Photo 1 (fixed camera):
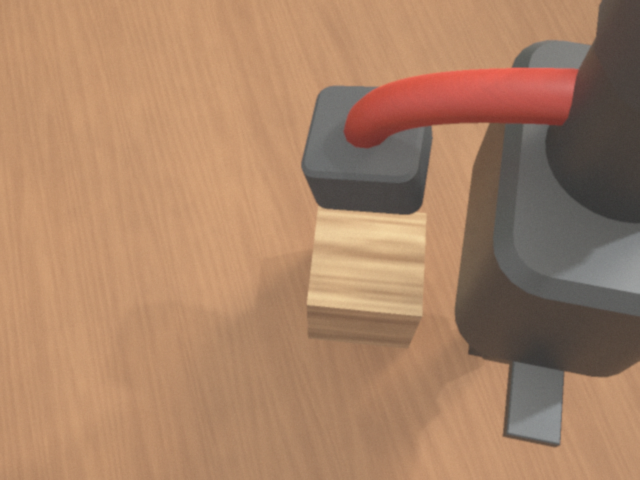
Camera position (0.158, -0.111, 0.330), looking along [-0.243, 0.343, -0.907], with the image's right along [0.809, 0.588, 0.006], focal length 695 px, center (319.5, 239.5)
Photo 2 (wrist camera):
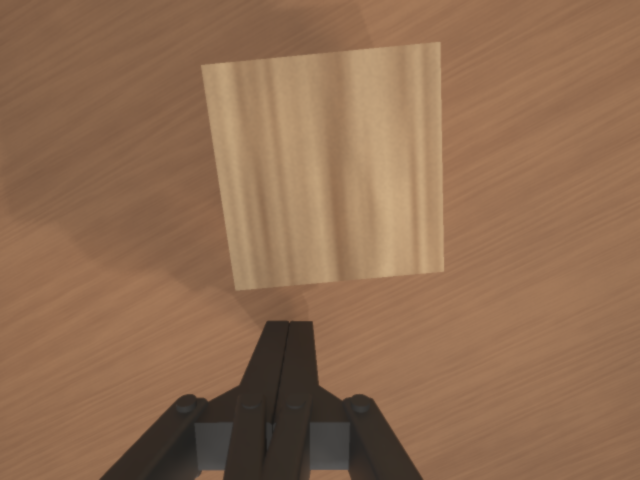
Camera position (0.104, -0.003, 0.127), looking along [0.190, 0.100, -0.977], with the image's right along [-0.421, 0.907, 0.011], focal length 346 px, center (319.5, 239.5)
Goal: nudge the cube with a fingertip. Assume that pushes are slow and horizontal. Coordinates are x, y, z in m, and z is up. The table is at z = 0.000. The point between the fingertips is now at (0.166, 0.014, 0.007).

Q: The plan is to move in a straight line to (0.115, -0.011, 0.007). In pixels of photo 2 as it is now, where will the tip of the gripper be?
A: (281, 183)

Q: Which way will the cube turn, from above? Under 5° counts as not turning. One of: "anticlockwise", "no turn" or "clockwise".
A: clockwise
